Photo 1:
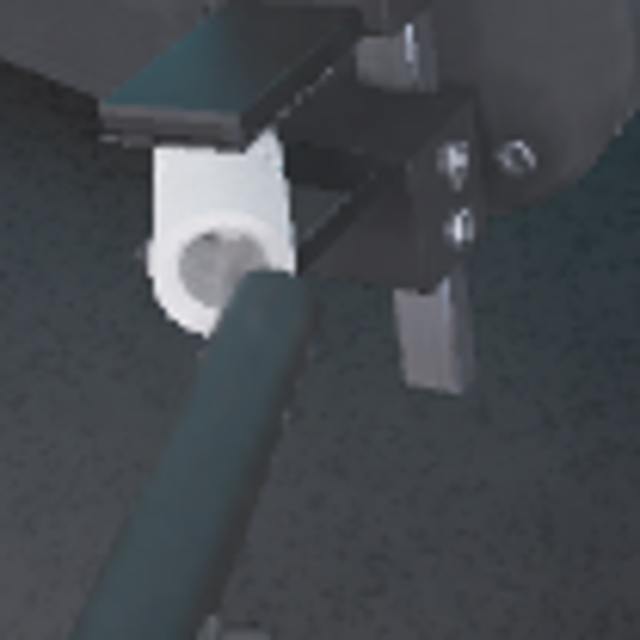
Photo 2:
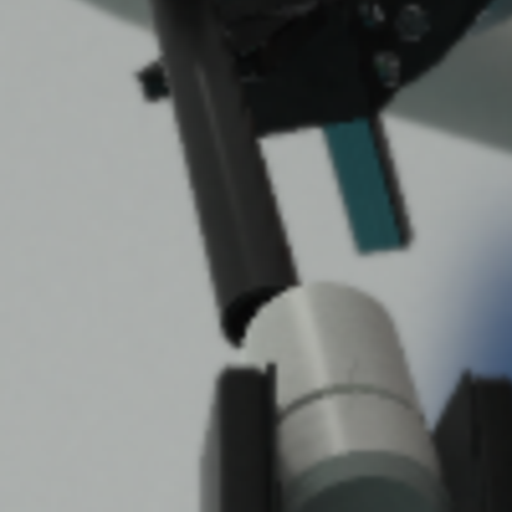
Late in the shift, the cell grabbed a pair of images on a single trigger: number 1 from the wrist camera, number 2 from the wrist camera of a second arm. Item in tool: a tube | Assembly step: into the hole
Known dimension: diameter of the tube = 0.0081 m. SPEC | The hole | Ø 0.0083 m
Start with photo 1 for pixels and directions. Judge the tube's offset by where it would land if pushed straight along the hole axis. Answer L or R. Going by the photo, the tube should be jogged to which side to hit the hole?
L
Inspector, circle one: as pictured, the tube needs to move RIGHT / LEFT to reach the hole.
Left
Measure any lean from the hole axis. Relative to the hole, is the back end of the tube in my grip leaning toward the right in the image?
No
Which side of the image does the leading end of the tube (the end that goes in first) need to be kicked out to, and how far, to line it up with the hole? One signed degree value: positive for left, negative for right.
13°
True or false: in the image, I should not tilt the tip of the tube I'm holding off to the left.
False
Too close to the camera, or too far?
Too close.
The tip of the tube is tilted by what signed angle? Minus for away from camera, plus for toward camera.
-4°
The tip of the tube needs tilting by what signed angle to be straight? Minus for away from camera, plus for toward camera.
+4°
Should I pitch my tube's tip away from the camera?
No.
